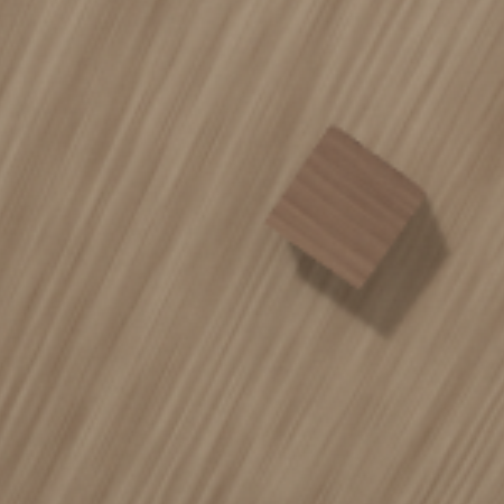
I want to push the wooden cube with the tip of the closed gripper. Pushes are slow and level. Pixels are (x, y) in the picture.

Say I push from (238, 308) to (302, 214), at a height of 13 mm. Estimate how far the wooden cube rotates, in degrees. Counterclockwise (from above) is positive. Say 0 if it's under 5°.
-8
